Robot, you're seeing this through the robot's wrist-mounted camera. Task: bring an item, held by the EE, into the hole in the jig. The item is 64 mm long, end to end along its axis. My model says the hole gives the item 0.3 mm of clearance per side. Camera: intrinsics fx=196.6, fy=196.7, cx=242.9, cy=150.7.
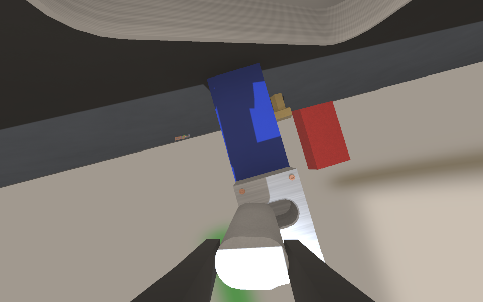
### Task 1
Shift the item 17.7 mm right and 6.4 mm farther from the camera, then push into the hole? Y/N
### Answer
No. Tilt the item's back end 2° farther from the camera, pivoting on its tip. Twist it 15° counterclockwise, as seen from its back end. Then make that move, and push it straight in.
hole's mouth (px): (279, 214)
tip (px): (255, 216)
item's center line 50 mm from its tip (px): (252, 246)
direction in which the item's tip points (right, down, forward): [0.08, 0.07, 0.99]
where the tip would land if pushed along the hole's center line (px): (254, 211)
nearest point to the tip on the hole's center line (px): (282, 219)
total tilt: 3°
